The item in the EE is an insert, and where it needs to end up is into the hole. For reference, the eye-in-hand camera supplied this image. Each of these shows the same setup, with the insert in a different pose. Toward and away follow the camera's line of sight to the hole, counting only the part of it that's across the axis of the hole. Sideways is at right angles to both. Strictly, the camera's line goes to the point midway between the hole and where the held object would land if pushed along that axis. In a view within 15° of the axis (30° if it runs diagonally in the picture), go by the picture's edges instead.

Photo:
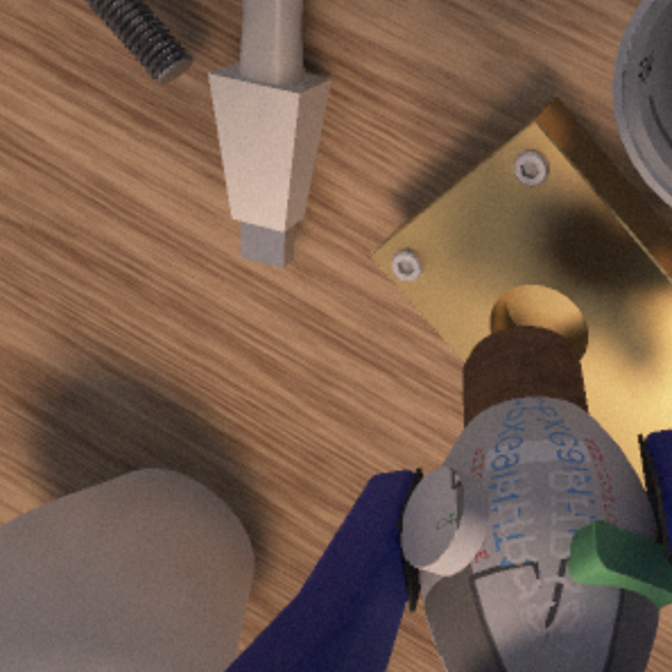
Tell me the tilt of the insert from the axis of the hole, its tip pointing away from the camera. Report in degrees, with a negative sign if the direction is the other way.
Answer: -14

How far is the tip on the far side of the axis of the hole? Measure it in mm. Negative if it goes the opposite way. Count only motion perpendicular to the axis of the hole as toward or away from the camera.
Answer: -8
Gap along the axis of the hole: 19 mm

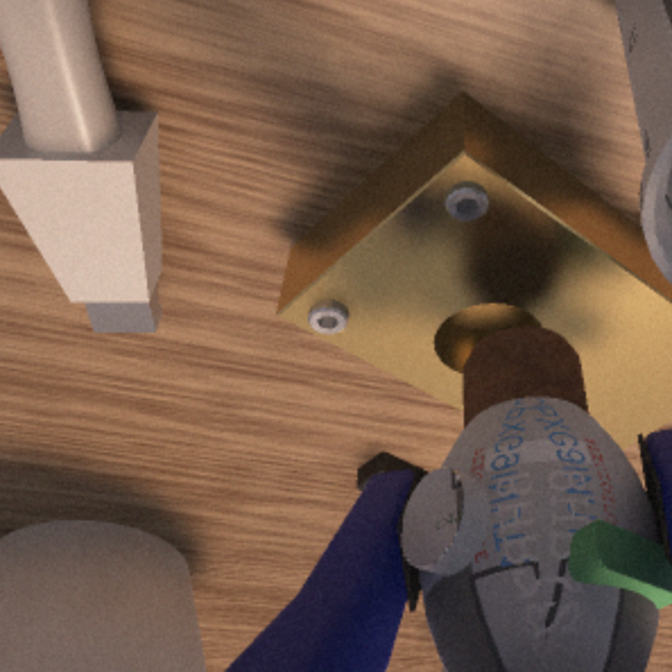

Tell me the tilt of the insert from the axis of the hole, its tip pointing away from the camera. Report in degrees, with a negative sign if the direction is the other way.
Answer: -4

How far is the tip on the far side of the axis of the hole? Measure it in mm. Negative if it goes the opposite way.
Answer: -5
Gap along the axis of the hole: 8 mm

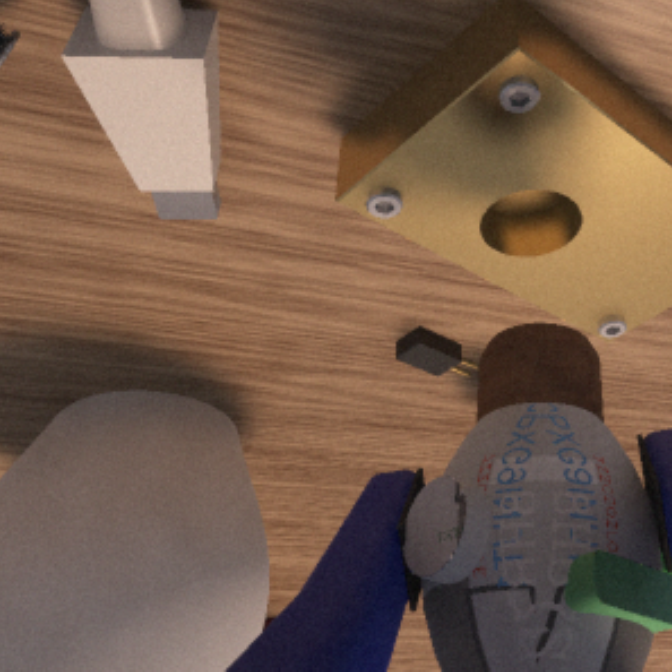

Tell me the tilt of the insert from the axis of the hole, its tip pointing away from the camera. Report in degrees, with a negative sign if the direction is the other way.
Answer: -3

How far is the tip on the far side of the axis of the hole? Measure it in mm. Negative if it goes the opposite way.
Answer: -3
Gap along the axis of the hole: 26 mm

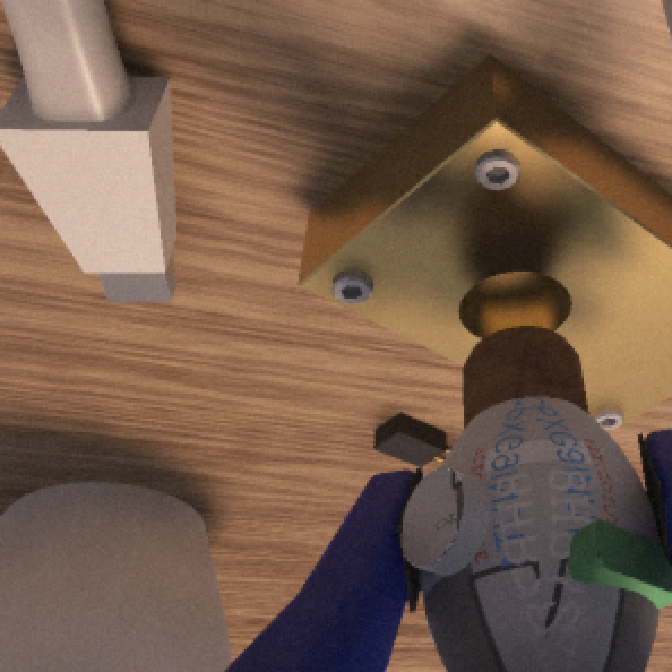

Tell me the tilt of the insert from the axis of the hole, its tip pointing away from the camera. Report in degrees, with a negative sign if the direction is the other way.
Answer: 0

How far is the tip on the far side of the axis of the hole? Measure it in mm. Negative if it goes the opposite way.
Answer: 0
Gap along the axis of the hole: 9 mm

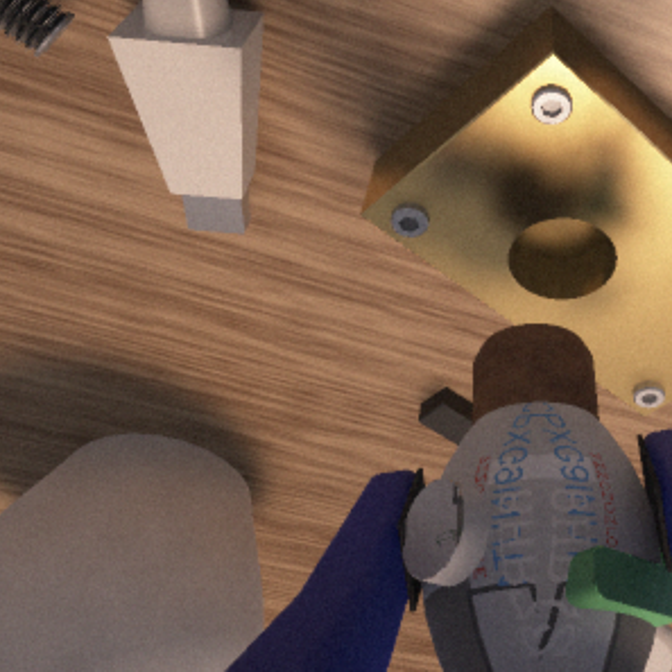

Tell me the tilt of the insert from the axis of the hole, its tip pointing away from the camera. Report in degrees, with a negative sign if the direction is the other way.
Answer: -12

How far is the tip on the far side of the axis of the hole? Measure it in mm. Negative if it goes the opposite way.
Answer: 2
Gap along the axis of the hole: 17 mm

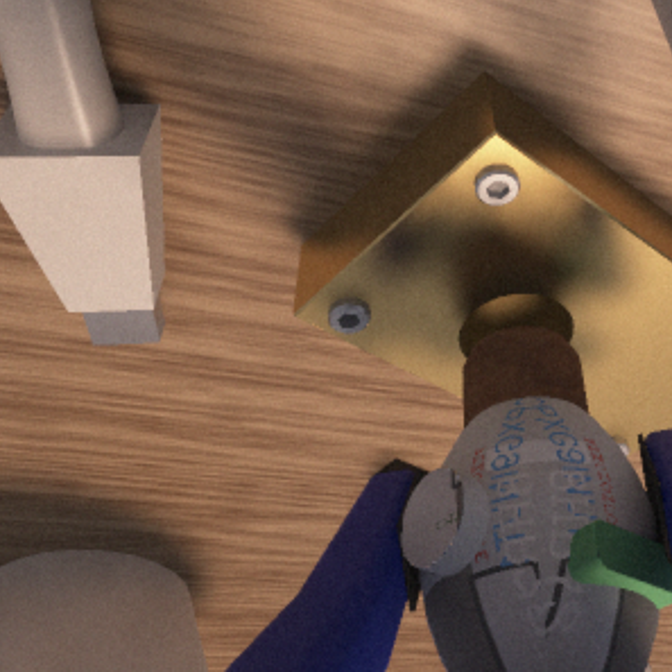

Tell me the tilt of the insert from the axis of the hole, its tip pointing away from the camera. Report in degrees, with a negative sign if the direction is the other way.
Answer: -4

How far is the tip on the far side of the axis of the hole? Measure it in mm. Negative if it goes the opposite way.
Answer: 0
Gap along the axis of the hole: 4 mm
